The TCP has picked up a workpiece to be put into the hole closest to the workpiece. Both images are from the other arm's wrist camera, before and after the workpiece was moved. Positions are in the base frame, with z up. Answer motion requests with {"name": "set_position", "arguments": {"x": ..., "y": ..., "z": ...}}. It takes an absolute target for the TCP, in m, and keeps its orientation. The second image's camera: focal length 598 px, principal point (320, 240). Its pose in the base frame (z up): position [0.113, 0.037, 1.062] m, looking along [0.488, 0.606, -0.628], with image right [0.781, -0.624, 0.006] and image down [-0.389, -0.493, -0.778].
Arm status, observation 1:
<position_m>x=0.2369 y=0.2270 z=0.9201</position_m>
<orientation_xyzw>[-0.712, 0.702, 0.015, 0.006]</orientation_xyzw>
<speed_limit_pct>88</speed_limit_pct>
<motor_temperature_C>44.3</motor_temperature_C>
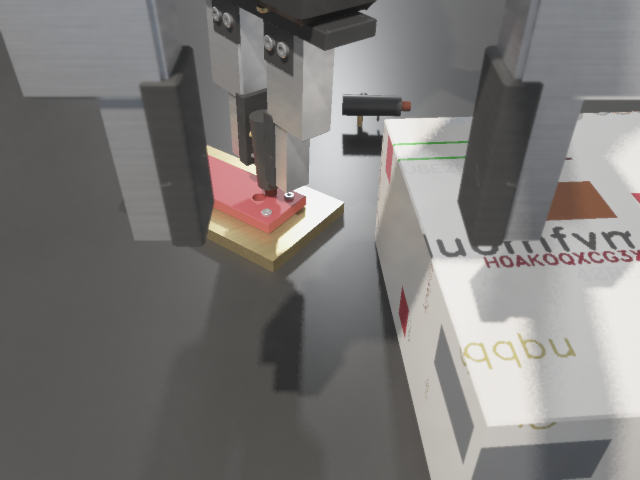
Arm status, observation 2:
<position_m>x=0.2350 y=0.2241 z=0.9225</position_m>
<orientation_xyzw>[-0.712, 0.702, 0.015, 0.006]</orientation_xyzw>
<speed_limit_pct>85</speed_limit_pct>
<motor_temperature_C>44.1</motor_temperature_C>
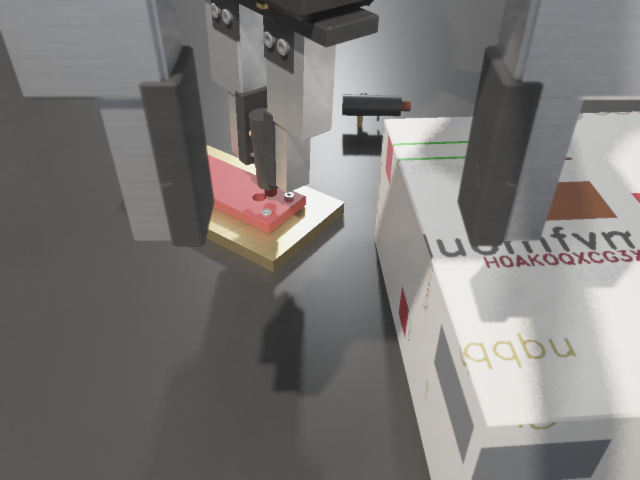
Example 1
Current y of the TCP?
0.2241
